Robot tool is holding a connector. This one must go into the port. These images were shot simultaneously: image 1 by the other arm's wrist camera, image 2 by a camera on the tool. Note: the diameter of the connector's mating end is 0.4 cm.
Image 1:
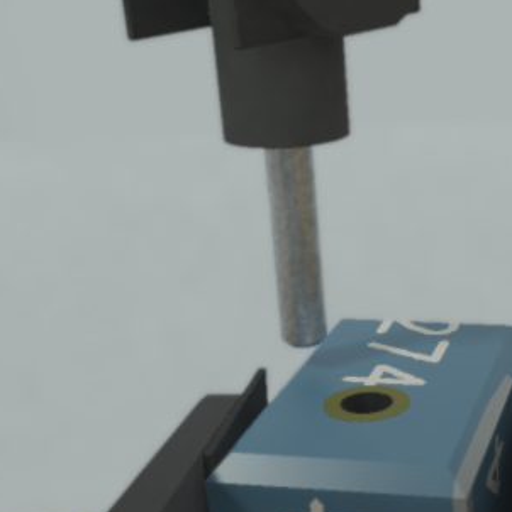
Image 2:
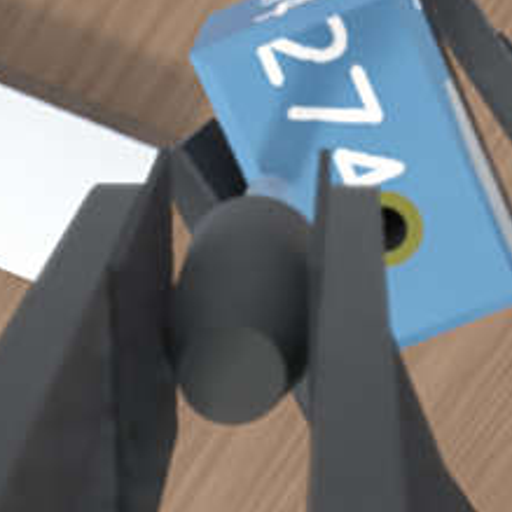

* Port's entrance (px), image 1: [366, 403]
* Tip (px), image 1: [304, 342]
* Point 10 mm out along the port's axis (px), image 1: [358, 286]
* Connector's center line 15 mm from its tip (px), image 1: [290, 172]
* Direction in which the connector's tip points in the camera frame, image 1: [0.03, 0.92, 0.38]
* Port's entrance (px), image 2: [382, 229]
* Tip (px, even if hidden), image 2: [269, 195]
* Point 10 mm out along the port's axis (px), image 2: [384, 266]
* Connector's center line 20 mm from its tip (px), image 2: [254, 269]
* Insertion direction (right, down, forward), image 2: [0.00, -0.26, 0.96]
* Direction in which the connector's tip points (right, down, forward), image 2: [0.01, -0.25, 0.97]
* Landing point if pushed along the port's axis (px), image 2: [271, 188]
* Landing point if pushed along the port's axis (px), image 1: [307, 364]
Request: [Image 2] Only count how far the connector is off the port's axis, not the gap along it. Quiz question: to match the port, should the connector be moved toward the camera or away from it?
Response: Away from it
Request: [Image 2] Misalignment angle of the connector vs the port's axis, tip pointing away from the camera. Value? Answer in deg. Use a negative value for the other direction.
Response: 1
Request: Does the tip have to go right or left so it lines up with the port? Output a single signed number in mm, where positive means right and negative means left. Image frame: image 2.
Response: 9.9
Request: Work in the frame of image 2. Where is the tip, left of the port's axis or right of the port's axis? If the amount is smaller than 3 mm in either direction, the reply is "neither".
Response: Left
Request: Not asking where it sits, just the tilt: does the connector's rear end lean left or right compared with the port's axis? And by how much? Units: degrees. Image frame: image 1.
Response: 0°
